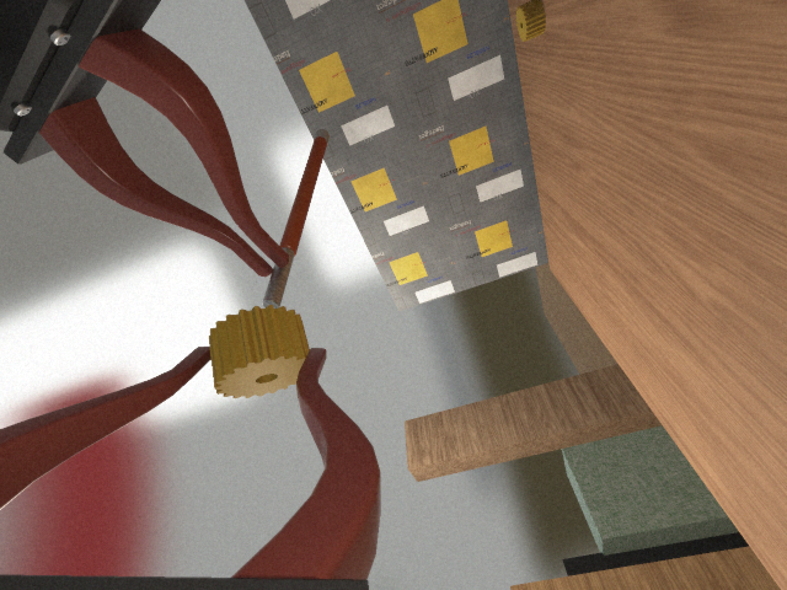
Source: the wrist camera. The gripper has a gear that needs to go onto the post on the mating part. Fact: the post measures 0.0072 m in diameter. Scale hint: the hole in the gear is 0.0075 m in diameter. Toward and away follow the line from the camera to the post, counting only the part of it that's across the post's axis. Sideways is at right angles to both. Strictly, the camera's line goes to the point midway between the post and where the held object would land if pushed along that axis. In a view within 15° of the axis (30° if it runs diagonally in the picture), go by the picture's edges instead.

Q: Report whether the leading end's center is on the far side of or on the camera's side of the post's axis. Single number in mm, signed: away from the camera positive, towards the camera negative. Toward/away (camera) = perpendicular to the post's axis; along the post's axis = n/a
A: -4
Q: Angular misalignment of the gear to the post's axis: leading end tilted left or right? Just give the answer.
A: Left
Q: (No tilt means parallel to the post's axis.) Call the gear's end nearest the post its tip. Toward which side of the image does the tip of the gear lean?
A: Left
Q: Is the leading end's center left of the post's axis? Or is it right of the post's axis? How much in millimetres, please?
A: 2 mm left
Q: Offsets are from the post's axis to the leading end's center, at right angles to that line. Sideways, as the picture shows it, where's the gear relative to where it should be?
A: Too far left
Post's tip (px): x=270, y=305
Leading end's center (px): x=257, y=329
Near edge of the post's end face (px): x=272, y=301
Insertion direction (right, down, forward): [0.04, -0.79, 0.61]
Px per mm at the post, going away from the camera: 1.3
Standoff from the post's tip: 15 mm
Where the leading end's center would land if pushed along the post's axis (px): x=267, y=299
